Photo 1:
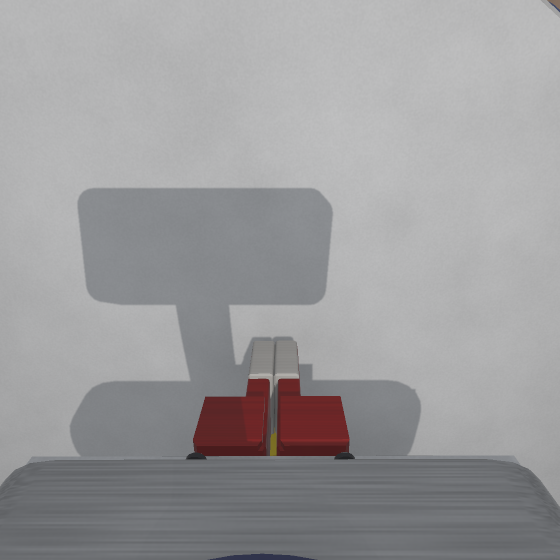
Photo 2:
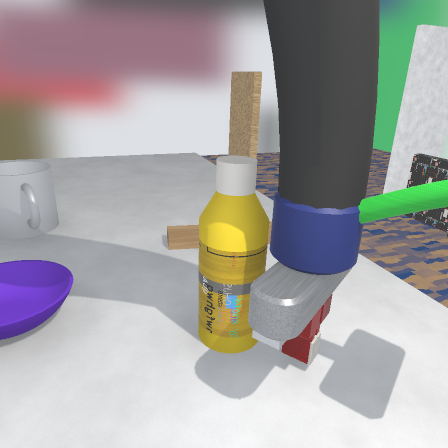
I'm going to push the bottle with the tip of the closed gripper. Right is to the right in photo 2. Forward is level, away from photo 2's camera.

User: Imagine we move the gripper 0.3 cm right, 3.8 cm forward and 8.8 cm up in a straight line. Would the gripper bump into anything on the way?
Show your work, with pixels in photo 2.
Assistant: Path of the gripper's tip: (298, 352) to (305, 224)
Height above the table: 0.8 cm to 9.6 cm
Nothing is in the way.
Answer: No
